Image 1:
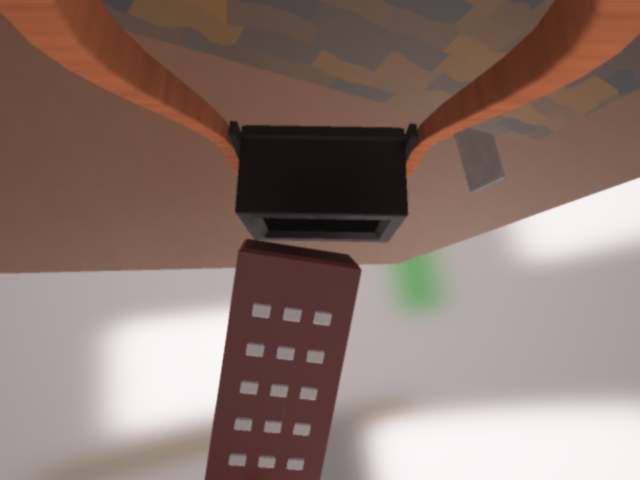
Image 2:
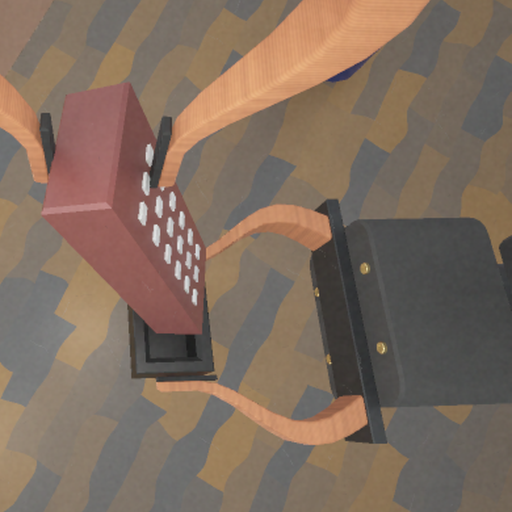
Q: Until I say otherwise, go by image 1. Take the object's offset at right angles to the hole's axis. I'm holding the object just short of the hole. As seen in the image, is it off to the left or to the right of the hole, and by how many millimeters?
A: To the left, 6.5 mm

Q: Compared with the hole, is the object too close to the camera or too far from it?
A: Too close

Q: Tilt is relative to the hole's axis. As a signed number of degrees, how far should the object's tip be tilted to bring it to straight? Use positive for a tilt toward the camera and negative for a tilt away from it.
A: -23°

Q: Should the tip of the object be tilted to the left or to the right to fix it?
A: The tip should be tilted to the left.

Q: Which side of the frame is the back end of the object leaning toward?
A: Left
